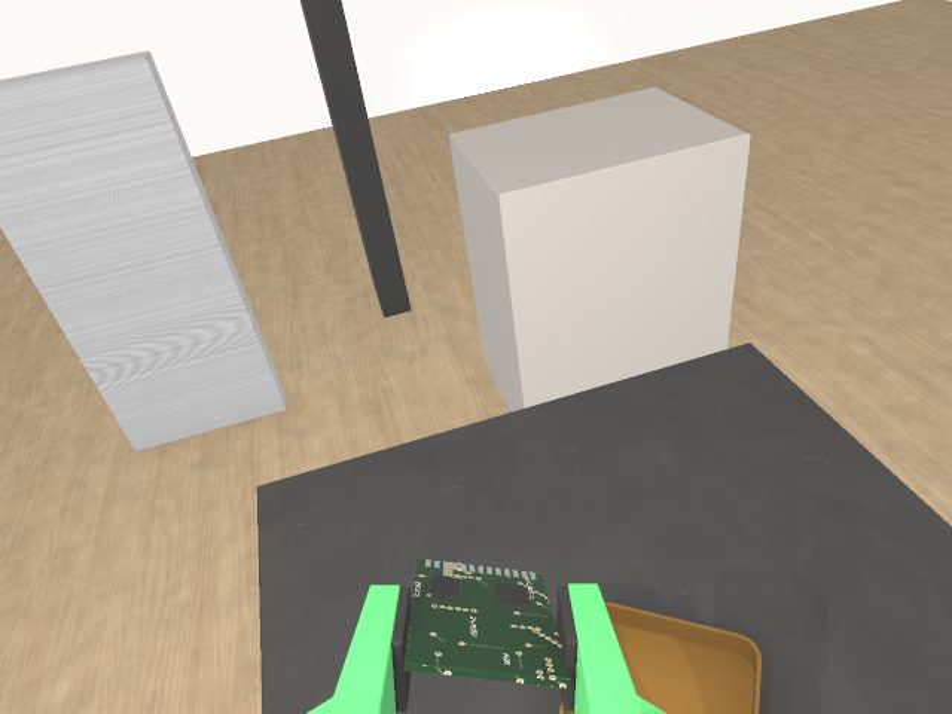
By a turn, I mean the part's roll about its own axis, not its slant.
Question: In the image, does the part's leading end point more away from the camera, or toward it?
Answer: Away
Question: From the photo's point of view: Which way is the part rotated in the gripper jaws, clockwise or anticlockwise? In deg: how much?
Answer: Clockwise, 9°
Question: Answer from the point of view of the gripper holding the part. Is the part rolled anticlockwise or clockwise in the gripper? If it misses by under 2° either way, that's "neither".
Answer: Clockwise
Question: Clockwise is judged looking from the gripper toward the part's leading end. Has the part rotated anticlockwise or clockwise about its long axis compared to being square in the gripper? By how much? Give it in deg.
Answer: Clockwise, 9°
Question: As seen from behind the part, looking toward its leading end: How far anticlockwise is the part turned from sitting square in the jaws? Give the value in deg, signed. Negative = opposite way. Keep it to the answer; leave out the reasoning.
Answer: -9
